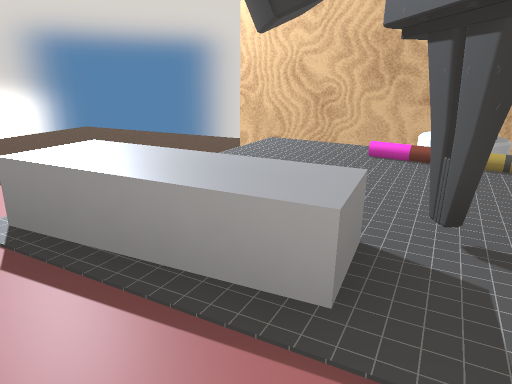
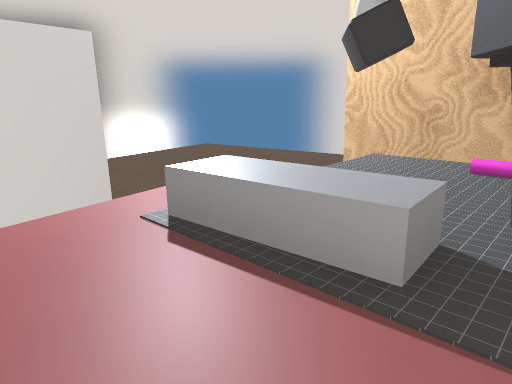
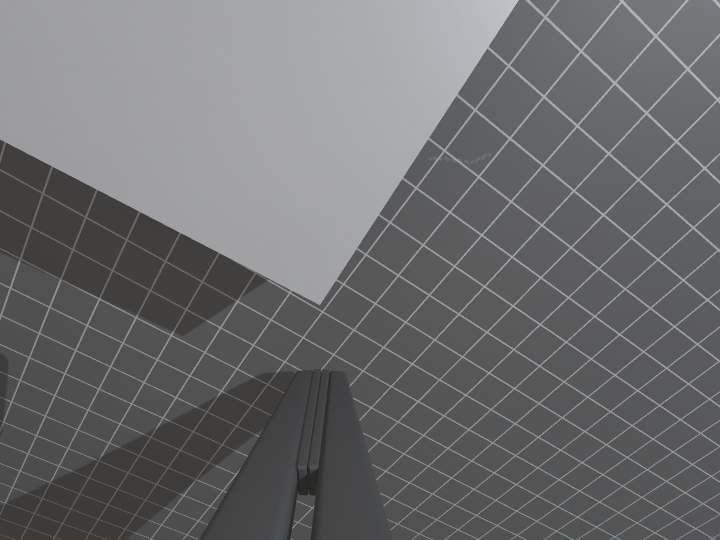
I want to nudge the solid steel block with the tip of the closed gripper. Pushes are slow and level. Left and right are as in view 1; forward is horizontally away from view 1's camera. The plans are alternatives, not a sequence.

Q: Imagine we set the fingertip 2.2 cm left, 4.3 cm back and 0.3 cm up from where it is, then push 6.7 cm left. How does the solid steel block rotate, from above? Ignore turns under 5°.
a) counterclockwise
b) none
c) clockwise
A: c

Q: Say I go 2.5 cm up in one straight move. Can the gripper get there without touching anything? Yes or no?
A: Yes

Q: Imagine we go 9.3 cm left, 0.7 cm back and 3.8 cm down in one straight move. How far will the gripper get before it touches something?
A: About 2.8 cm

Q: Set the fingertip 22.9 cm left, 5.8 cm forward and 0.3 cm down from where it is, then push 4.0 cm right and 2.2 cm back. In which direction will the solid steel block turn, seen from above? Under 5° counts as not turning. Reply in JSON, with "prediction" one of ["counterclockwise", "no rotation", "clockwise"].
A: {"prediction": "no rotation"}

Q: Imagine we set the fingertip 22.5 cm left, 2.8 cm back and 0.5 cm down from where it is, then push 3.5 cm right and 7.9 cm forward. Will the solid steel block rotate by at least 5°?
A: Yes

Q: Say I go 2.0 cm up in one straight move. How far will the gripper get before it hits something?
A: All the way

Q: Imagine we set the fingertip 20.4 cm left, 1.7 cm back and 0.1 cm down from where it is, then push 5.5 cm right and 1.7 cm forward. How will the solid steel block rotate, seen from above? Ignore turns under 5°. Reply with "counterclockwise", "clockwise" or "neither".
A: clockwise

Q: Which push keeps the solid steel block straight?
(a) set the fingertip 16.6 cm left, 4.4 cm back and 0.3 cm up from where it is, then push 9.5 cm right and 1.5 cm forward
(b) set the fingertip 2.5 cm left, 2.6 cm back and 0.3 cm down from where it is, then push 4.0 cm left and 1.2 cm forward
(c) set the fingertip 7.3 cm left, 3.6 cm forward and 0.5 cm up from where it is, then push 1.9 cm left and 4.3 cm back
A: (b)
